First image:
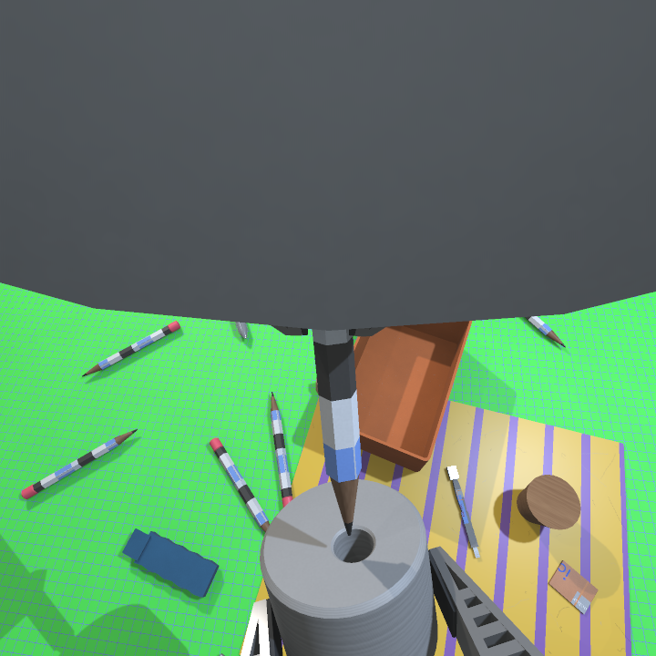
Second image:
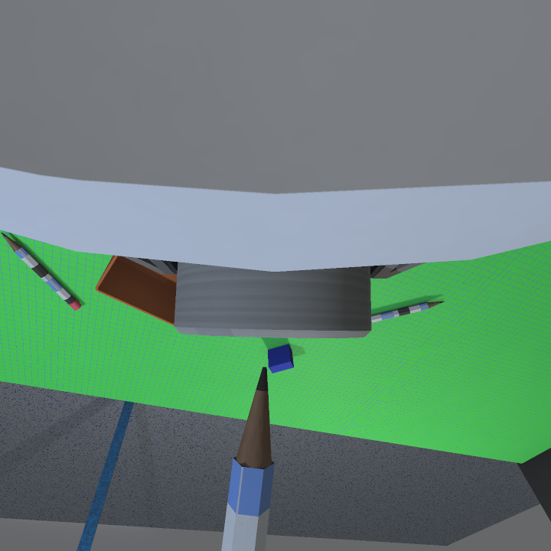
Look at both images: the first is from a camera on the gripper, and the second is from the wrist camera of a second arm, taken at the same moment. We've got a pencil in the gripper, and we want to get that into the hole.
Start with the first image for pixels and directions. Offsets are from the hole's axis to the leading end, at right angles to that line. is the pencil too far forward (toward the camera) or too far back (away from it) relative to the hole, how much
too far forward, 4.4 mm
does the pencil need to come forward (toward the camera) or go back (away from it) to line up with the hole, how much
back, 4.4 mm
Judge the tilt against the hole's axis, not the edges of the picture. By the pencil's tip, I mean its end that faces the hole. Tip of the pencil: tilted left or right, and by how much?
Left by 5°
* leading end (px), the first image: (349, 534)
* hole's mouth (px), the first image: (353, 543)
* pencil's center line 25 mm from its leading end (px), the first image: (343, 464)
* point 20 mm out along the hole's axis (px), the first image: (342, 492)
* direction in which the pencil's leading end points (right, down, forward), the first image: [0.08, 0.95, 0.30]
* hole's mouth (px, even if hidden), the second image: (262, 334)
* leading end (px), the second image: (264, 367)
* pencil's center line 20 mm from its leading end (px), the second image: (255, 448)
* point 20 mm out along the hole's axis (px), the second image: (260, 410)
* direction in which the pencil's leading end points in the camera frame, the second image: [0.12, -0.98, 0.14]
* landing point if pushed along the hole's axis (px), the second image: (265, 335)
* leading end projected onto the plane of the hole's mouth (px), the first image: (353, 554)
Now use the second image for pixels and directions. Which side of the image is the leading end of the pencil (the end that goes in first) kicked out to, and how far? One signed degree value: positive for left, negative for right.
-5°
